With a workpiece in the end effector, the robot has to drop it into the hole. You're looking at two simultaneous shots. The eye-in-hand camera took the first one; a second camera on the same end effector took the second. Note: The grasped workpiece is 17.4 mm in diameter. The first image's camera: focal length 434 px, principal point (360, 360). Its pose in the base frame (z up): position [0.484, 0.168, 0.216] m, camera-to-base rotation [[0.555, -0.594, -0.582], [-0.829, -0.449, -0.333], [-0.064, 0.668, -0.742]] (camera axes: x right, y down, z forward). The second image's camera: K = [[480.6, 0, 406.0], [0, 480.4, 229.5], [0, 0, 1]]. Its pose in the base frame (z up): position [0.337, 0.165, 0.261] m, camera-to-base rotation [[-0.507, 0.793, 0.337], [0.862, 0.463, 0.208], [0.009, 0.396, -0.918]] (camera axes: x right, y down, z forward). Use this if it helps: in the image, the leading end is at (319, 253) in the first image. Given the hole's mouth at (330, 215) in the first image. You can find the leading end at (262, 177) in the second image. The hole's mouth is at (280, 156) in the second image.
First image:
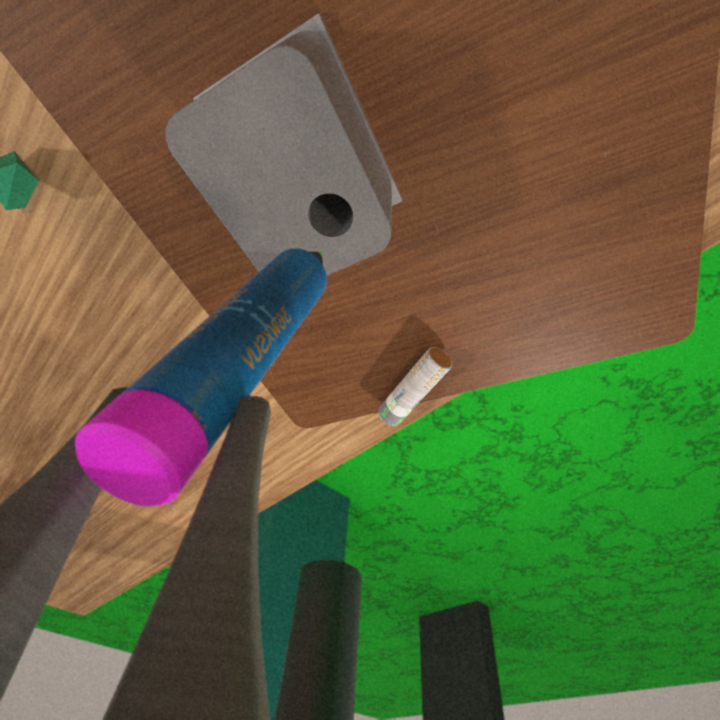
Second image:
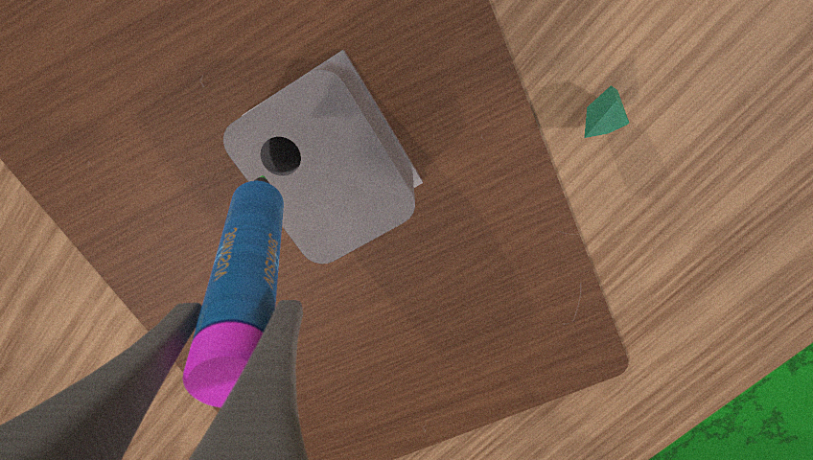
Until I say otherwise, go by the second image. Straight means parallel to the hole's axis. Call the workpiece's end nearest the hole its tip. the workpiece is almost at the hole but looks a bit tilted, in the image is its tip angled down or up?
its tip is angled up.

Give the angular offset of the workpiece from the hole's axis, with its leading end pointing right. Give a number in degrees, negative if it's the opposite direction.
-9.5

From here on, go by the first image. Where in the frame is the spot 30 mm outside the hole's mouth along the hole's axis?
(320, 252)

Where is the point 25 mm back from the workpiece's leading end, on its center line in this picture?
(294, 281)

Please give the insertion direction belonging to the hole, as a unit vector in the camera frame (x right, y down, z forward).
[0.06, -0.67, 0.74]

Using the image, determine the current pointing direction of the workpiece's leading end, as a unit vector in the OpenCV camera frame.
[0.22, -0.53, 0.82]

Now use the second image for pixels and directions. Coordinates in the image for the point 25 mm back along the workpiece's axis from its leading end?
(257, 208)

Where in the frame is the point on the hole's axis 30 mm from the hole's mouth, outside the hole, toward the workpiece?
(262, 176)

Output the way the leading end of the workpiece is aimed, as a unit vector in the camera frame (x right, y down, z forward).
[-0.17, -0.52, 0.84]

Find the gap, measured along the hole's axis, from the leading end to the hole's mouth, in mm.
31.0

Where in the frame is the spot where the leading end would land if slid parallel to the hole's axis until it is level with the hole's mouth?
(281, 156)

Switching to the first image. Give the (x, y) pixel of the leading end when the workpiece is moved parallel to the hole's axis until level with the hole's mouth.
(330, 215)
